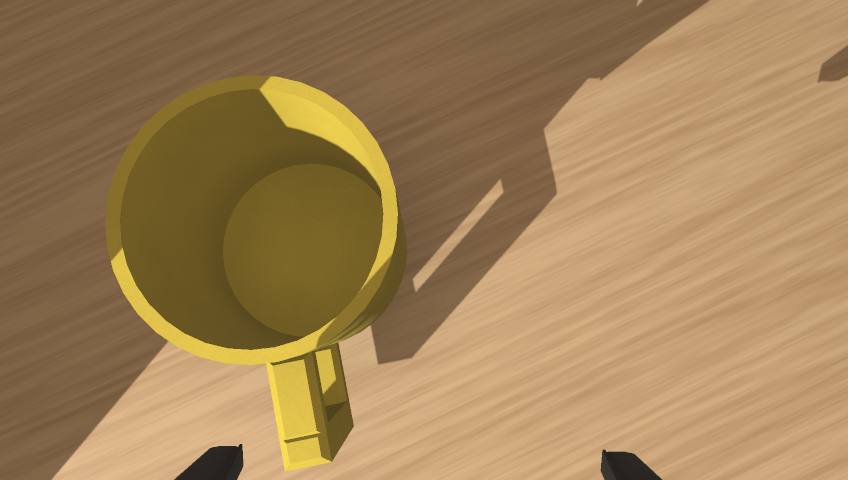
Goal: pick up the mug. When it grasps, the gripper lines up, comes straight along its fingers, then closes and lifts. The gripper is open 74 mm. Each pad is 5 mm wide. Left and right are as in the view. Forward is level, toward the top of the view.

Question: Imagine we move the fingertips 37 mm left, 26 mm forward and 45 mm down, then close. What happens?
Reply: It's held firmly, and lifts cleanly.

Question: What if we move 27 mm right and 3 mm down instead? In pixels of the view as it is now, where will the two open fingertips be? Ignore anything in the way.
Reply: [375, 451] and [725, 456]

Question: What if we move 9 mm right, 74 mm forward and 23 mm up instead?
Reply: [267, 70] and [670, 75]
